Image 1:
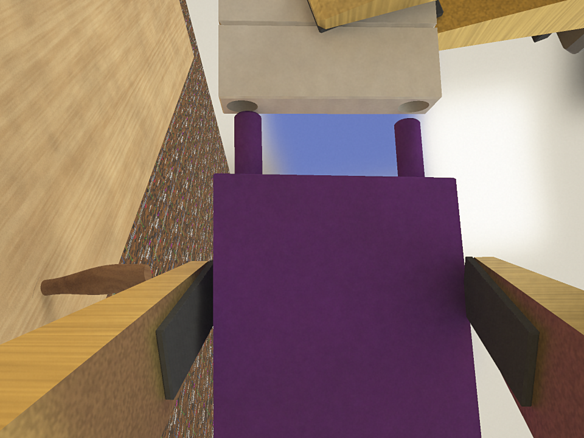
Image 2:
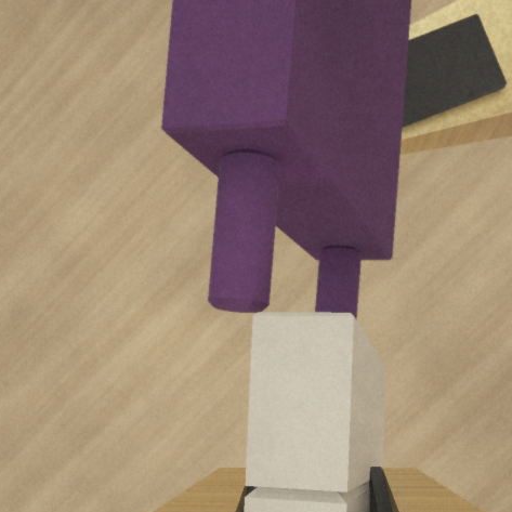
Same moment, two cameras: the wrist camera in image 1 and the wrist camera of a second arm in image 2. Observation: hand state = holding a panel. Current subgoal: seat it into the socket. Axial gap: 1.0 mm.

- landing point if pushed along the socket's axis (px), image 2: (294, 342)

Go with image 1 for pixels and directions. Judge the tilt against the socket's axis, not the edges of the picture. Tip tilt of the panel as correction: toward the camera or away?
As correction, the tip should be tilted 2° toward the camera.

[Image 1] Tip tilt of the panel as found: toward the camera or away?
As found, the tip is tilted 2° away from the camera.
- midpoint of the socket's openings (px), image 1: (328, 106)

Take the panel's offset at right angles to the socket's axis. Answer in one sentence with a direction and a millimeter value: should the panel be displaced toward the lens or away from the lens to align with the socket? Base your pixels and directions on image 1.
It should be displaced 5.1 mm toward the lens.

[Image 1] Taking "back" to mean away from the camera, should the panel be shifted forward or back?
forward
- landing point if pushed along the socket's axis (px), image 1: (329, 114)
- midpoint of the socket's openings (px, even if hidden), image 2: (334, 344)

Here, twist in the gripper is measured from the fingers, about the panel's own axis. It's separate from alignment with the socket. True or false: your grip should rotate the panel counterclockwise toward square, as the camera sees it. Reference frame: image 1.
True
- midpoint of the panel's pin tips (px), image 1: (330, 118)
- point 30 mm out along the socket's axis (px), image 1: (333, 237)
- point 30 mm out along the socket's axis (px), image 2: (343, 111)

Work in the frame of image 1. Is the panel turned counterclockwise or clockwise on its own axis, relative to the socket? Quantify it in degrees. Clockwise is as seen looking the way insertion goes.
7° clockwise

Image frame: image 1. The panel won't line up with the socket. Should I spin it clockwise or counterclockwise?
Spin it 7° counterclockwise.
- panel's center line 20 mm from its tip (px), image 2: (306, 178)
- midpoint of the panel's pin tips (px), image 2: (294, 334)

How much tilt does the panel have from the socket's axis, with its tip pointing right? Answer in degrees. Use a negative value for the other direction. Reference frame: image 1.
-1
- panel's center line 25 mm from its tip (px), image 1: (335, 221)

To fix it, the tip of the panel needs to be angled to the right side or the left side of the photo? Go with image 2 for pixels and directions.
It needs to be angled to the right side.

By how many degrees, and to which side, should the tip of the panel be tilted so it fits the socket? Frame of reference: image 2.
2° to the right
